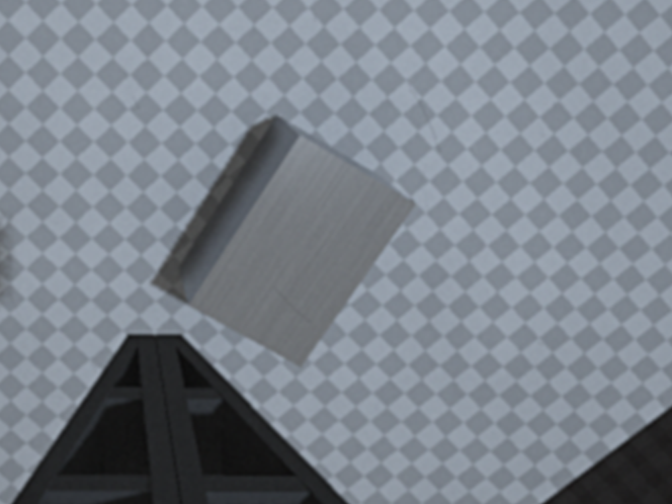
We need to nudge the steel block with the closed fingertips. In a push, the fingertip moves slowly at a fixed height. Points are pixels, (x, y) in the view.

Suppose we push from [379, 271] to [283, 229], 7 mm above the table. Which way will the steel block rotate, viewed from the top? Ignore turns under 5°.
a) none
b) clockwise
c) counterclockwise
a
